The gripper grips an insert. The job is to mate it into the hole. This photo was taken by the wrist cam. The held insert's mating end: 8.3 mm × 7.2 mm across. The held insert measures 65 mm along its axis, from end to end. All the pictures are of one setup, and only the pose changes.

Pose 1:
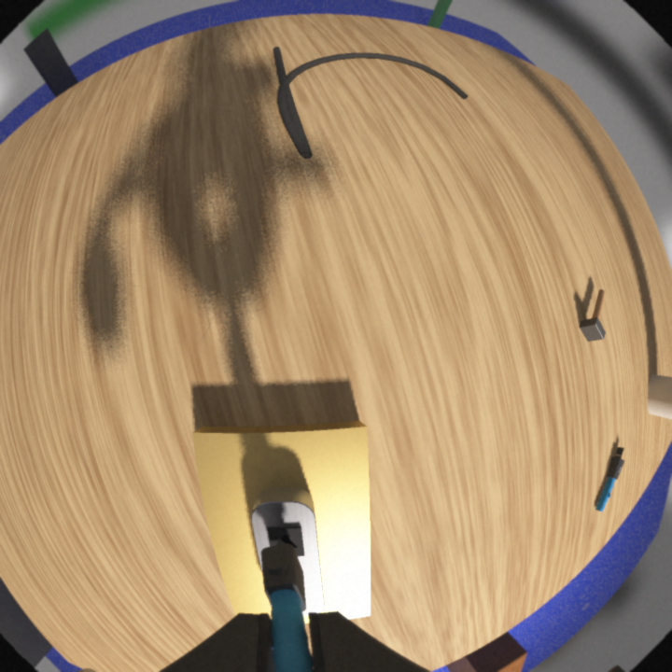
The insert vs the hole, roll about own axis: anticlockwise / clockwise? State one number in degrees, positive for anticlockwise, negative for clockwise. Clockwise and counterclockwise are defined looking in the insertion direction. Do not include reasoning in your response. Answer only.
9

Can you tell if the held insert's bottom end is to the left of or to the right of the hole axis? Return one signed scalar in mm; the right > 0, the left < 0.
-1.7

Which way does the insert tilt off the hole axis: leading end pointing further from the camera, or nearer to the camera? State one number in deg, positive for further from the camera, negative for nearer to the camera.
1

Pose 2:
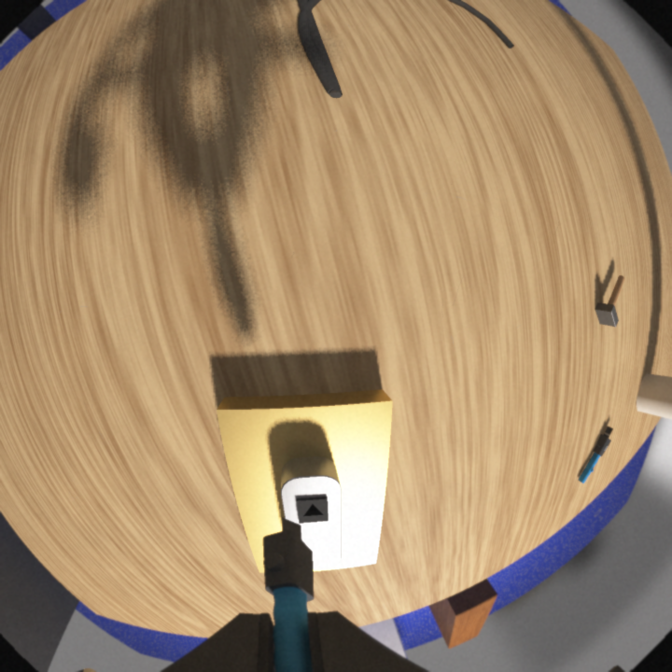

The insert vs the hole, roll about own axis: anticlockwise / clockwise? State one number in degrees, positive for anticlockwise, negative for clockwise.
23

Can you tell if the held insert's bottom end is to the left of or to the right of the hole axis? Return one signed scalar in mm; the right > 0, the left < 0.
-10.2

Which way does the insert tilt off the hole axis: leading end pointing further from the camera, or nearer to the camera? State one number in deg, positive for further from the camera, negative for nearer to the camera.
0

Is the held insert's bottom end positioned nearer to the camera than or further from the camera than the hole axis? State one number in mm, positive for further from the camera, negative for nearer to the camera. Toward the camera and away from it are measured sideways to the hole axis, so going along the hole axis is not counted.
-9.4

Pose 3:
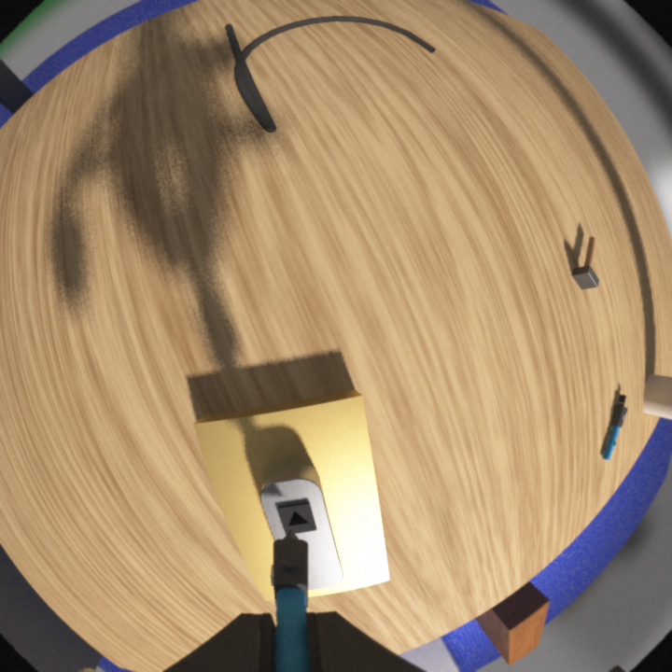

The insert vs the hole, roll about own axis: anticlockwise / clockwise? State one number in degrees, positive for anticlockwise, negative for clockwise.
-13

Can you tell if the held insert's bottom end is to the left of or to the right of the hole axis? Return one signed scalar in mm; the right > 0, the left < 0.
-2.5

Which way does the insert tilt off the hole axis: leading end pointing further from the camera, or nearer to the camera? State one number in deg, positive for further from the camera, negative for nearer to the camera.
0

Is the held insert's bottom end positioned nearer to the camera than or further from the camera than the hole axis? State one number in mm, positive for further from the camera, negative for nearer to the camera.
1.5

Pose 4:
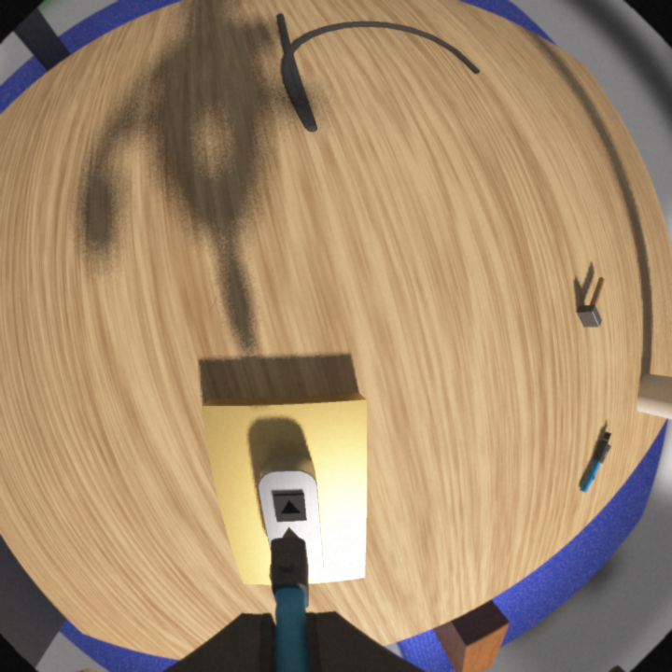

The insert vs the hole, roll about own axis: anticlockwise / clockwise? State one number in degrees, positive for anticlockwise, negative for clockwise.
0

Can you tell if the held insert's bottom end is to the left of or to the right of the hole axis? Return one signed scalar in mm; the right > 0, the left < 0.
0.0

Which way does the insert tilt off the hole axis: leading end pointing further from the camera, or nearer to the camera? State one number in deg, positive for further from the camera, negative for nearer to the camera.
0

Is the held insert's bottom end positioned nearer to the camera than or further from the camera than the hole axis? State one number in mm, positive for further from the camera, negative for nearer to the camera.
0.0

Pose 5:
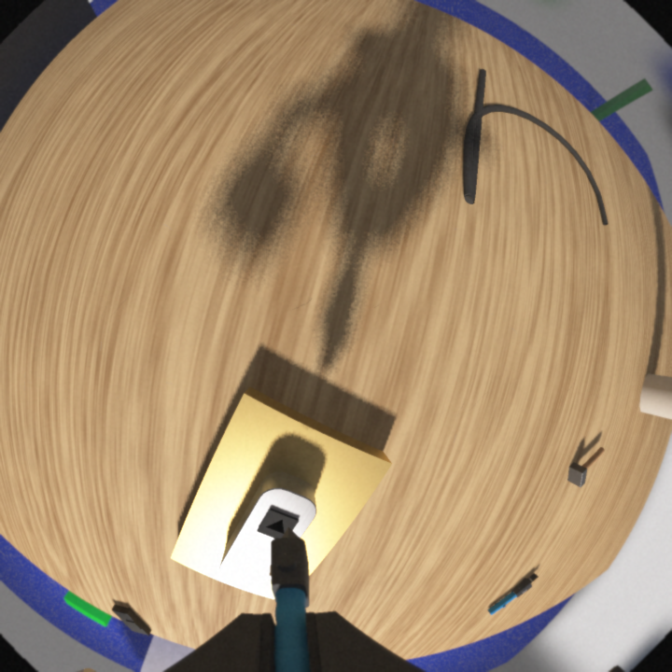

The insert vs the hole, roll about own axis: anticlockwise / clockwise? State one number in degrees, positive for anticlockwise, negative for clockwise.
32

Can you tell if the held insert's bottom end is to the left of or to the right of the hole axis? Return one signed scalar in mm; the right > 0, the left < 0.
5.2

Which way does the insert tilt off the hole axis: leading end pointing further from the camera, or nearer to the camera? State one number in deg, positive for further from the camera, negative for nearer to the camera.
0

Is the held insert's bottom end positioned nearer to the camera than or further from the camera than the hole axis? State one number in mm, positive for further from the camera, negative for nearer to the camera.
-7.1
